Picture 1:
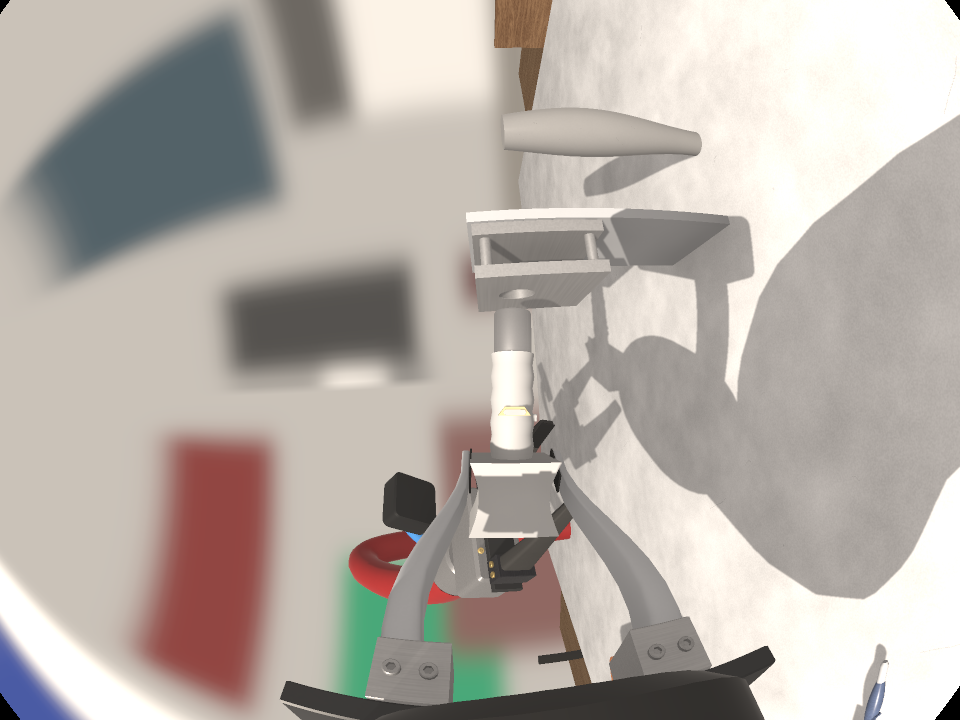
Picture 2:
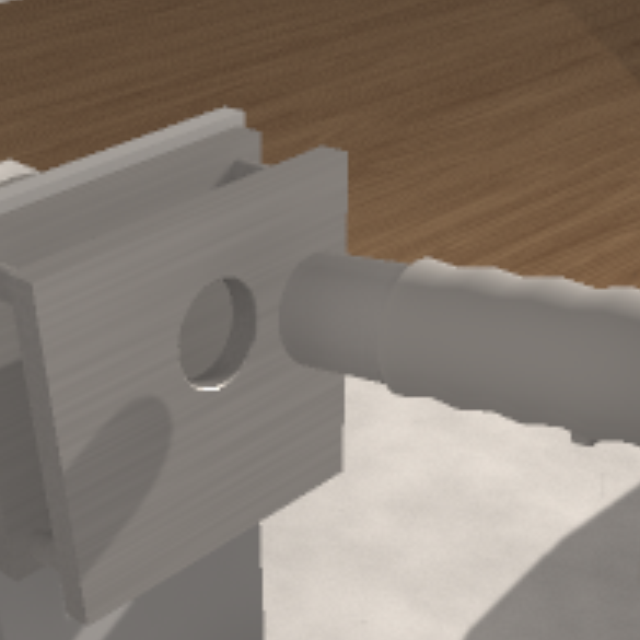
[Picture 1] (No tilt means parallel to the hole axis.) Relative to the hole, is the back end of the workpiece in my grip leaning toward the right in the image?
No

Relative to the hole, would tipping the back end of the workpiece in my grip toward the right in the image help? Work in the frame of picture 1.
Yes

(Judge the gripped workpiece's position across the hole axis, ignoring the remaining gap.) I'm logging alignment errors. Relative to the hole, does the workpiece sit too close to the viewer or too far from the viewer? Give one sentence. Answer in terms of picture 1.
It sits too close to the viewer.

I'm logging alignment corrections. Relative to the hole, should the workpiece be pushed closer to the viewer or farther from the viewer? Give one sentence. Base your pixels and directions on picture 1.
It should be pushed farther from the viewer.

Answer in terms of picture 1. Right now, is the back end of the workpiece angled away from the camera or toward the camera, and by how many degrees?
Toward the camera, 4.0 degrees

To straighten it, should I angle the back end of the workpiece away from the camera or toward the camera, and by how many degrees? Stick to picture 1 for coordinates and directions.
Away from the camera, 4.0 degrees

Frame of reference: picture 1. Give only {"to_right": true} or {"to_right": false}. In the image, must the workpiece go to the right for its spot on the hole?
{"to_right": true}

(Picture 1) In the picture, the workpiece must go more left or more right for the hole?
More right

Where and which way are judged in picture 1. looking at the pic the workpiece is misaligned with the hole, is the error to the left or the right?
to the left
